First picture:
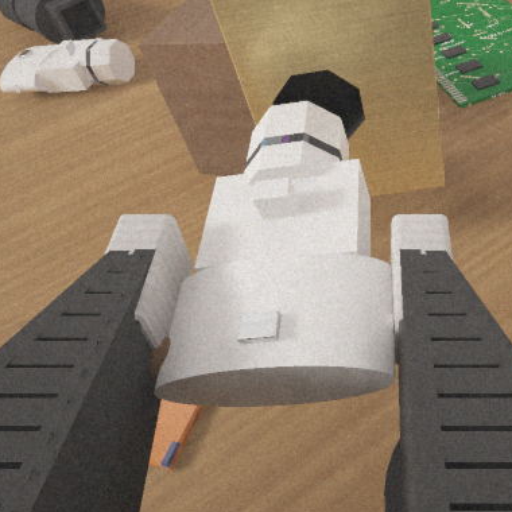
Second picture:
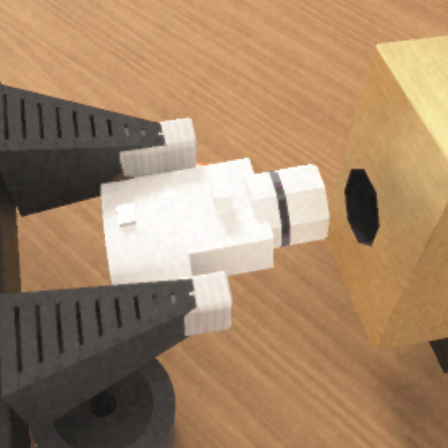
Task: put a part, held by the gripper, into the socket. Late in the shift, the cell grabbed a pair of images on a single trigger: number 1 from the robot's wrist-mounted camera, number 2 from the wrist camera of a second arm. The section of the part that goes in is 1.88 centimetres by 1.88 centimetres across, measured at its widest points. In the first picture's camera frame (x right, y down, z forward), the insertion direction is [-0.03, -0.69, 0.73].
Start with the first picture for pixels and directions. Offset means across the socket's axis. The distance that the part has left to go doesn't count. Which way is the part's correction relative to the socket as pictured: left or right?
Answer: Right
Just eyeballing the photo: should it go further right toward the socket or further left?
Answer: It should go further right.
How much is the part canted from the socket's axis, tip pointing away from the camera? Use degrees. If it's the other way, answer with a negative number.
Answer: -7
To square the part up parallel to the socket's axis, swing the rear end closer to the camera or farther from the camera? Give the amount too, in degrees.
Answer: closer, 7 degrees
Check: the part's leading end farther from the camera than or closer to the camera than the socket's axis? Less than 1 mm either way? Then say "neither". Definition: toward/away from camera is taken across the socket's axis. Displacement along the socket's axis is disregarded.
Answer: neither
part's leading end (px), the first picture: [302, 136]
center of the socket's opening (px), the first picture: [319, 111]
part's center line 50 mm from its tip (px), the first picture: [275, 358]
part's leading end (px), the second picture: [318, 200]
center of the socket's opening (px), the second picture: [361, 207]
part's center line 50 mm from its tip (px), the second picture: [126, 236]
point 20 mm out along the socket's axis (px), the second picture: [286, 218]
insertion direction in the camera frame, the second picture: [0.98, -0.15, 0.14]
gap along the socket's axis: 10.7 mm
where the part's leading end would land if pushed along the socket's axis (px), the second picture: [357, 194]
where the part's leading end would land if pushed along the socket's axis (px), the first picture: [304, 108]
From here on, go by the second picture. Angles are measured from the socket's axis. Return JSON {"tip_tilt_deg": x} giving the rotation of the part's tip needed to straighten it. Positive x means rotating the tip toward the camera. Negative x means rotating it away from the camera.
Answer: {"tip_tilt_deg": -7}
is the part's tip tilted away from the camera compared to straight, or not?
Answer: no
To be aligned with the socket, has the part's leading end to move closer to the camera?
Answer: yes
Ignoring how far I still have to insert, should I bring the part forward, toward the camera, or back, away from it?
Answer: I should bring it forward.
